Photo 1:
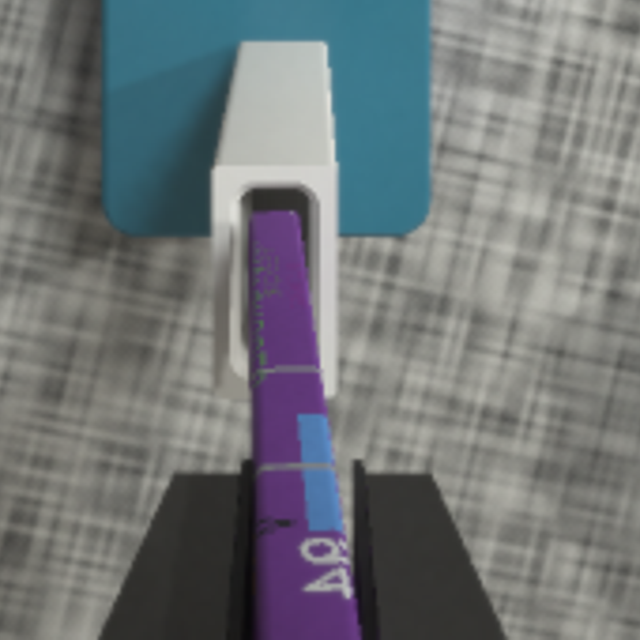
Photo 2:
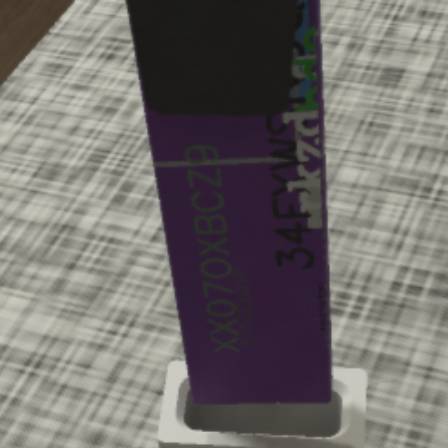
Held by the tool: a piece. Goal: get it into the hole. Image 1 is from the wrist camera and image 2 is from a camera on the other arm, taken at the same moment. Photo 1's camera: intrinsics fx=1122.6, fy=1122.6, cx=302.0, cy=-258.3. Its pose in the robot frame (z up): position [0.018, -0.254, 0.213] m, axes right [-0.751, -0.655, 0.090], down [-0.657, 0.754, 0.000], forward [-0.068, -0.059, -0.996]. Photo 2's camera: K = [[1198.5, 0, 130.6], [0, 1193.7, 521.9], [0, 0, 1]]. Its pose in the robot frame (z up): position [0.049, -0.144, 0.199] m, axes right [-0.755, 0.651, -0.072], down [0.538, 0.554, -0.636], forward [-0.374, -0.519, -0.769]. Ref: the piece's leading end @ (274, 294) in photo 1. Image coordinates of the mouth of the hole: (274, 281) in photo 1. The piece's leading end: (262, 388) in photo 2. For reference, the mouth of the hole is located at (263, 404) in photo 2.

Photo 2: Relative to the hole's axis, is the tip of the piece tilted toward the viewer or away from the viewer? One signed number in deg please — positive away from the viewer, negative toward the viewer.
-3.4

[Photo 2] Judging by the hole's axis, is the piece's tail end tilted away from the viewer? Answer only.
Yes

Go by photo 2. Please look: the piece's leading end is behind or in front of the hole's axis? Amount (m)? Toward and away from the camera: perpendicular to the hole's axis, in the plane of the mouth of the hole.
0.000 m

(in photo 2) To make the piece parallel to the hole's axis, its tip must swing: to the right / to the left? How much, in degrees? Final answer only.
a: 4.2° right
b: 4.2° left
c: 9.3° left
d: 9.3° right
b
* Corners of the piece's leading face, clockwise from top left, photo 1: (249, 212), (298, 211), (299, 377), (249, 378)
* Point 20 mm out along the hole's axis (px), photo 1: (268, 391)
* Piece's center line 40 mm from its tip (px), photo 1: (291, 540)
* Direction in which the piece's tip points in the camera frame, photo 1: [-0.05, 0.08, 1.00]
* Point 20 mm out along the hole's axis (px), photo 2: (264, 285)
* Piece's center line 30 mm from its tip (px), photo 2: (241, 179)
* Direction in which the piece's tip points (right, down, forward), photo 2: [0.15, 0.61, 0.78]
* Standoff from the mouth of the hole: 0.003 m
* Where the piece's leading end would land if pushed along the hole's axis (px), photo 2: (262, 404)
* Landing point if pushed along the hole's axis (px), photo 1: (274, 280)
